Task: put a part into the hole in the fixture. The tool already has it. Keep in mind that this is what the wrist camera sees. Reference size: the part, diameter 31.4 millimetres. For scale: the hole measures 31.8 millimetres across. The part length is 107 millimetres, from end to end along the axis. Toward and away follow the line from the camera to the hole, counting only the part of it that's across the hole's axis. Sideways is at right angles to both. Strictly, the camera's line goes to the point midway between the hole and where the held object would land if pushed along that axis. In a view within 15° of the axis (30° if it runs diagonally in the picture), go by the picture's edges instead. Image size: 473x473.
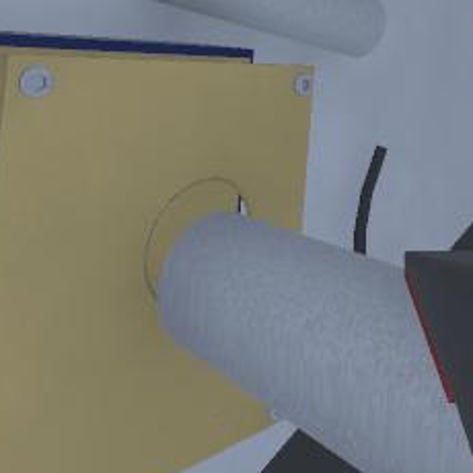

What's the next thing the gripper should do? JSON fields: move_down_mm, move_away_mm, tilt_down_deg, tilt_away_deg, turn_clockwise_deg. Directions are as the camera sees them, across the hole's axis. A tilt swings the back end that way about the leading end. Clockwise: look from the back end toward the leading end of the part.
{"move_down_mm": -5.4, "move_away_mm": -0.2, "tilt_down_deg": 3, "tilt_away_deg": 2, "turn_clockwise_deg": 0}
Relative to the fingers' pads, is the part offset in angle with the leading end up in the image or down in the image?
Down
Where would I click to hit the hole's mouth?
[204, 244]
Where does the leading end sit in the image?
[215, 278]
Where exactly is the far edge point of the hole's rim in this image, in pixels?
[243, 267]
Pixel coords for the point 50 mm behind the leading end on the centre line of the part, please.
[374, 356]
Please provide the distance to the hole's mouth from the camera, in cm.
16.6 cm
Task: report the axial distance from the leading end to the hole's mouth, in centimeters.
0.94 cm
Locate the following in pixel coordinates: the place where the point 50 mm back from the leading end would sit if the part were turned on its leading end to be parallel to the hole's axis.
[374, 374]
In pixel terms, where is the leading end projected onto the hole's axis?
[226, 256]
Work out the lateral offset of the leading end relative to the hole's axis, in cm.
0.54 cm
